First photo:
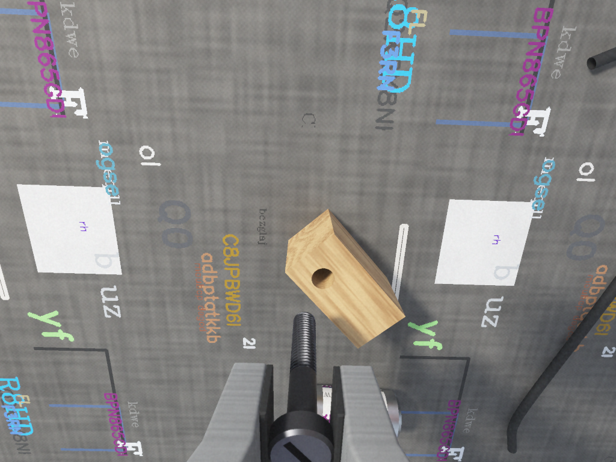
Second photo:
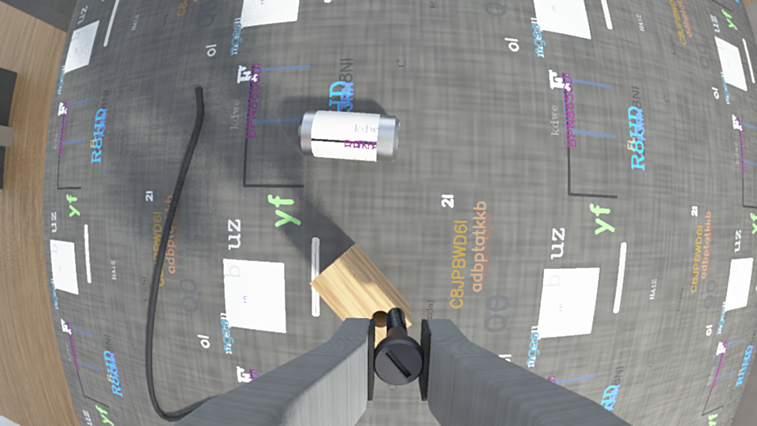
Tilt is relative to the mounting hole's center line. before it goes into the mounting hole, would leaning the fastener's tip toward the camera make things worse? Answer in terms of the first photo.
yes
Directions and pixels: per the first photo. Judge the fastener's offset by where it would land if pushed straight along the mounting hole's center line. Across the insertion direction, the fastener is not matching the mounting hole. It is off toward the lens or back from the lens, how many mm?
Back from the lens, 7.2 mm.
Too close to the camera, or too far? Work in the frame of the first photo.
Too far.
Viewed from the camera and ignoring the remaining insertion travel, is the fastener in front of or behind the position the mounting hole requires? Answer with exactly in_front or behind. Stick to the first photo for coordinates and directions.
behind
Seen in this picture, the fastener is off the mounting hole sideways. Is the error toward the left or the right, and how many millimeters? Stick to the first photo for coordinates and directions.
Toward the left, 7.8 mm
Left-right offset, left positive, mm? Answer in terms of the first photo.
7.8 mm
